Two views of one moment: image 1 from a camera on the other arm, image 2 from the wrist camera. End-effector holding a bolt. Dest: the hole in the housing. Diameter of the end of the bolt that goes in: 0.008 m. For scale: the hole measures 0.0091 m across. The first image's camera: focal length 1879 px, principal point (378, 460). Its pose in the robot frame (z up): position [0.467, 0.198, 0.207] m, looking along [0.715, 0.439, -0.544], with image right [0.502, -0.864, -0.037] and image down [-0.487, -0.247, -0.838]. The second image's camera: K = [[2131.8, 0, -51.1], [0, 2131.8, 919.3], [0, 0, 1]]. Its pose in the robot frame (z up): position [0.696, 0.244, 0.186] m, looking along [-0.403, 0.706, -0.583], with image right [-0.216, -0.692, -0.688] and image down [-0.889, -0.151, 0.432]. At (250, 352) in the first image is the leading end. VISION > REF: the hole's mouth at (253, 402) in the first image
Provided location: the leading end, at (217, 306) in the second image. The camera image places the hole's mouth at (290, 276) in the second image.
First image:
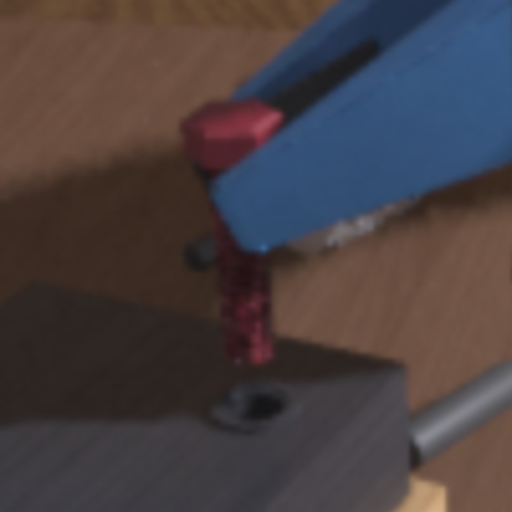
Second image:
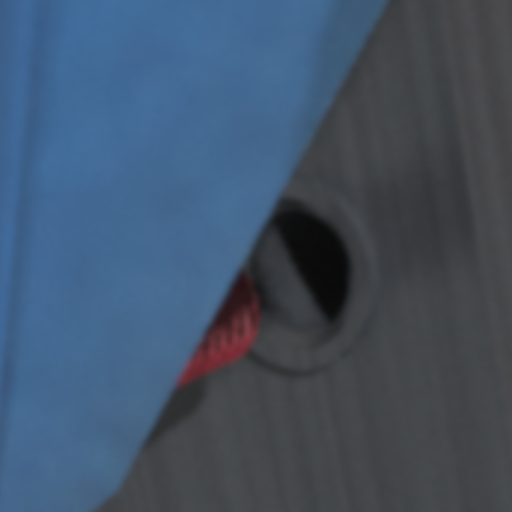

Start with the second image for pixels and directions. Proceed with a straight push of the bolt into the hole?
Yes. It's lined up and straight, so push it straight in.
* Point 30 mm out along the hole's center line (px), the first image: (238, 226)
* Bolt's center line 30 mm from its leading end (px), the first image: (234, 170)
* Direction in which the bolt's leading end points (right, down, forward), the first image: [0.04, 0.84, 0.54]
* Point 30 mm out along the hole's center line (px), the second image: (18, 392)
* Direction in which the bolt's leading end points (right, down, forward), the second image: [0.69, -0.43, 0.58]
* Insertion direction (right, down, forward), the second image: [0.69, -0.43, 0.58]
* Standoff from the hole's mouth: 9 mm
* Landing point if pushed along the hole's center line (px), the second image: (291, 274)
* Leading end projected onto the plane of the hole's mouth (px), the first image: (254, 402)

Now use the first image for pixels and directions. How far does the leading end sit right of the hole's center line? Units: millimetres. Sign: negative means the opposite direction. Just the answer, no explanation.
0
